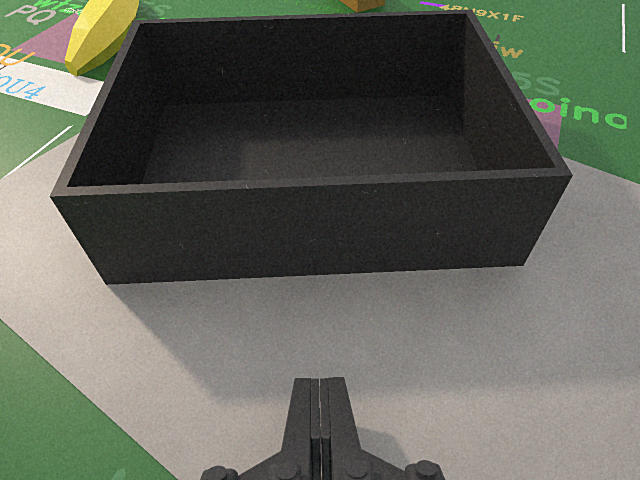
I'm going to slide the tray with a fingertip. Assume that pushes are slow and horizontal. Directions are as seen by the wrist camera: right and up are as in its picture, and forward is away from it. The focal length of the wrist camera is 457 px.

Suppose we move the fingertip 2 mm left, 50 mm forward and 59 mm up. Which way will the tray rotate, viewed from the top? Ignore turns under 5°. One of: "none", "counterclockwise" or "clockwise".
none
